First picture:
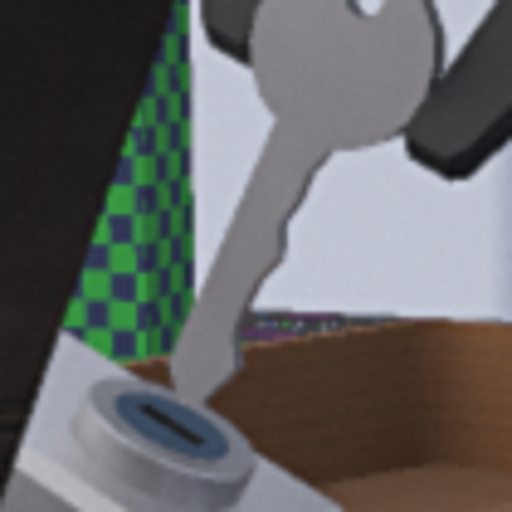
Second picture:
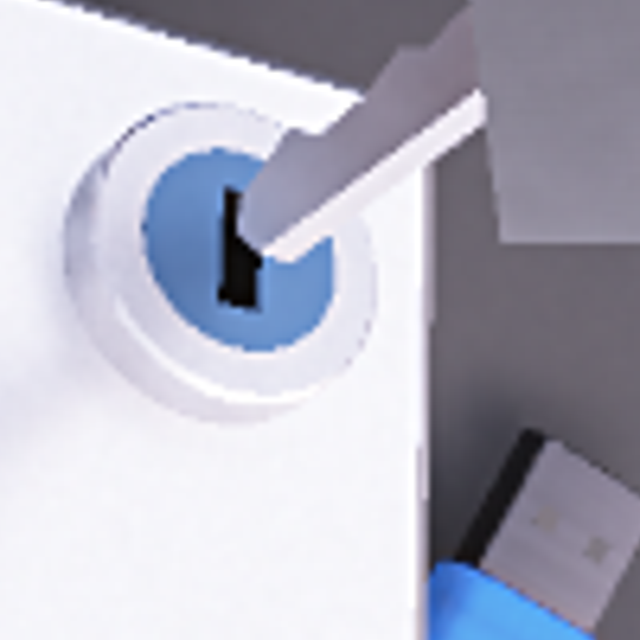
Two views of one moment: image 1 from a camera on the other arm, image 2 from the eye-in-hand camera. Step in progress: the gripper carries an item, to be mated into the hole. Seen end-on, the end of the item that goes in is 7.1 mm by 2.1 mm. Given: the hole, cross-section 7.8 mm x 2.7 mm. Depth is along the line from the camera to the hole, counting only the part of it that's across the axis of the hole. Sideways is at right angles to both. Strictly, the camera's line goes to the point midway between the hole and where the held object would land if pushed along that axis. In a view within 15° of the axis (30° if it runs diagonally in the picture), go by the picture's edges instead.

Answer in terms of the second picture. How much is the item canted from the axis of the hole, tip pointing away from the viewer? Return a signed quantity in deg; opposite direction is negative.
+1
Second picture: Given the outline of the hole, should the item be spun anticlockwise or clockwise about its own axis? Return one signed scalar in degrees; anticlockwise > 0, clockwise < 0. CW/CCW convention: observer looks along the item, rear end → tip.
0
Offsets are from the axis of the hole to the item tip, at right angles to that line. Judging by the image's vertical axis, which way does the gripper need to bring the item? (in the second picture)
Down
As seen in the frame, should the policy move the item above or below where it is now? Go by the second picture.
Below
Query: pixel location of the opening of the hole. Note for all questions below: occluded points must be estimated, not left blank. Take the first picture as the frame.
(172, 425)
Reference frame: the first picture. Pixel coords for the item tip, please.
(190, 402)
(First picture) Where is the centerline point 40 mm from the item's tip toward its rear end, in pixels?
(343, 57)
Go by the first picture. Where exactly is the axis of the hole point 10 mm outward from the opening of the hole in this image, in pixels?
(210, 343)
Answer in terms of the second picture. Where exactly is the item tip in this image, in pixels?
(253, 220)
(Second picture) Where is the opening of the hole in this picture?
(240, 249)
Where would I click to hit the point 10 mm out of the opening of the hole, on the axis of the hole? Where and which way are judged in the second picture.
(321, 185)
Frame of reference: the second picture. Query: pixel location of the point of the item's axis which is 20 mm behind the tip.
(426, 89)
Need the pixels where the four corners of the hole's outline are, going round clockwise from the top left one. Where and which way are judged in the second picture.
(223, 186), (263, 197), (258, 313), (217, 302)
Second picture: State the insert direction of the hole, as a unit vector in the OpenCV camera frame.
[-0.55, 0.30, 0.78]
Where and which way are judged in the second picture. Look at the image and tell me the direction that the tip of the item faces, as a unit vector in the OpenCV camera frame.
[-0.55, 0.29, 0.79]
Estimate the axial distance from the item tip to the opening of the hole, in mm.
3.0 mm
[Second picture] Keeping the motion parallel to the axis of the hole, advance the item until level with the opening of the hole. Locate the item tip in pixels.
(230, 239)
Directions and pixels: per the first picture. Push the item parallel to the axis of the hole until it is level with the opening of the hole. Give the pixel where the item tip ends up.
(178, 426)
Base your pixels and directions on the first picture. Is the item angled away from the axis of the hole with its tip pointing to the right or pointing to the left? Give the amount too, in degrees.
right, 1°
